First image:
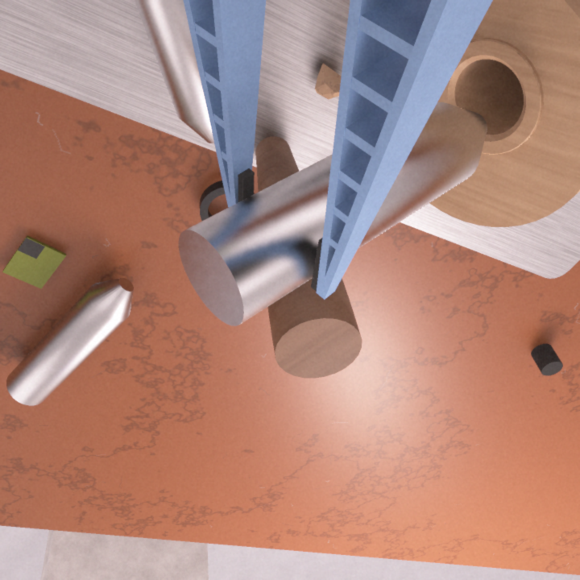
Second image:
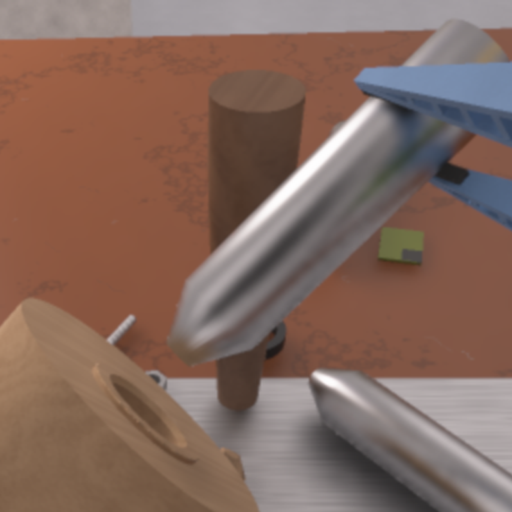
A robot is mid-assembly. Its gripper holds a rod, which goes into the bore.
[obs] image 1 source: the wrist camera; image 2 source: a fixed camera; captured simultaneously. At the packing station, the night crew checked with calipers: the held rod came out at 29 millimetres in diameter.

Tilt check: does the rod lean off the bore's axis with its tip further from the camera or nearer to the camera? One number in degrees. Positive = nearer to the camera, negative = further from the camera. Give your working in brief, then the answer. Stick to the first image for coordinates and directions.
If it were straight, the rod would be seen about 38° from end-on
It's seen about 40° from end-on
Its rear end leans 40 - 38 = 2° further from the camera, so its tip points nearer to the camera
So: 2
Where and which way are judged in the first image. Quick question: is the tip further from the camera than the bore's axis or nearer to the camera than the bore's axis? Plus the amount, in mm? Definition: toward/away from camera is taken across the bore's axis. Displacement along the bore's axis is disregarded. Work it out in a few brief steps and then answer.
The first image: tip at [474, 126], bore at [484, 99]
The second image: tip at [177, 354], bore at [148, 410]
Let g be the gap along the axis, d the offset away from the first image's camera, and s the offset downward in the first image
s ≈ 6.2 mm
In the first image it looks 7.3 mm out along the axis: 0.59 g + 0.81 d - 0.02 s = 7.3
In the second image it looks 18.4 mm out along the axis: 0.98 g + 0.19 d - 0.02 s = 18.4
Solving: g = 19.9 mm, d = -5.4 mm
So: nearer, 5.4 mm
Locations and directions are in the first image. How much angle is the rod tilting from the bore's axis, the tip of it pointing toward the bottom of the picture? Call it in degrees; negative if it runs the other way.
2
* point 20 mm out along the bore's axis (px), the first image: [455, 118]
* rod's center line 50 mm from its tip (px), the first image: [381, 180]
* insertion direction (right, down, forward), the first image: [0.71, -0.50, 0.50]
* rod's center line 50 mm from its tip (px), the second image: [299, 236]
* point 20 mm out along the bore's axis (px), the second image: [192, 365]
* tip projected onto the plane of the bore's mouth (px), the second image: [133, 401]
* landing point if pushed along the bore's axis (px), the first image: [503, 107]
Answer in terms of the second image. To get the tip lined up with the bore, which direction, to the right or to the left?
right
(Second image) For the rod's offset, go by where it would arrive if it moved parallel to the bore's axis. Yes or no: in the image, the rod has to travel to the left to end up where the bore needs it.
No
